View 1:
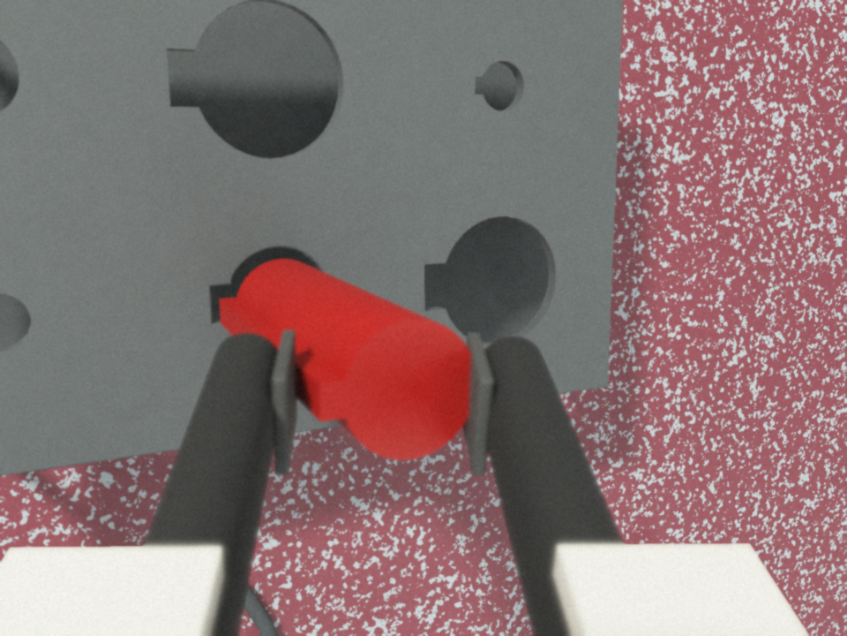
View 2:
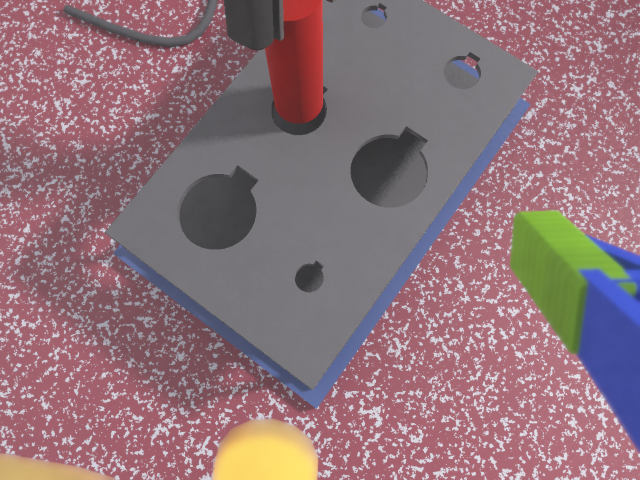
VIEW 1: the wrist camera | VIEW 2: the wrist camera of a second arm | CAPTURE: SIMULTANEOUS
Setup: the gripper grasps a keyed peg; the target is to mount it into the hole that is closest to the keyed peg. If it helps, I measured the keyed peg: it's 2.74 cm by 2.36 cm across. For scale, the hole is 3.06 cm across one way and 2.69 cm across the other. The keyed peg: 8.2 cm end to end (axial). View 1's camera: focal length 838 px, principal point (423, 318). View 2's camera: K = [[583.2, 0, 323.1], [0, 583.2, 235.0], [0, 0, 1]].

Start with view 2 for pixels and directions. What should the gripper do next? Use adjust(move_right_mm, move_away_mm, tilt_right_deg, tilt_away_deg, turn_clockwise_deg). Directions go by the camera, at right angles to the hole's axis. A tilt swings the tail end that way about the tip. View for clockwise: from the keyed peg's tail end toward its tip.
adjust(-0.4, -0.9, 0, 0, 0)
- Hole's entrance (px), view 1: (279, 299)
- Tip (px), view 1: (283, 305)
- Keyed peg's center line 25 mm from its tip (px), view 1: (312, 324)
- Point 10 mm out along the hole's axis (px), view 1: (290, 306)
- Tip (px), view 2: (298, 101)
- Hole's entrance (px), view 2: (298, 109)
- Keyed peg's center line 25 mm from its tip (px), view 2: (296, 74)
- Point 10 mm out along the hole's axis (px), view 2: (297, 100)
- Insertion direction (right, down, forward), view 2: [0.00, 0.25, 0.97]
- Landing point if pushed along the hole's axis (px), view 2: (299, 107)
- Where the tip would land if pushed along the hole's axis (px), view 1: (276, 301)
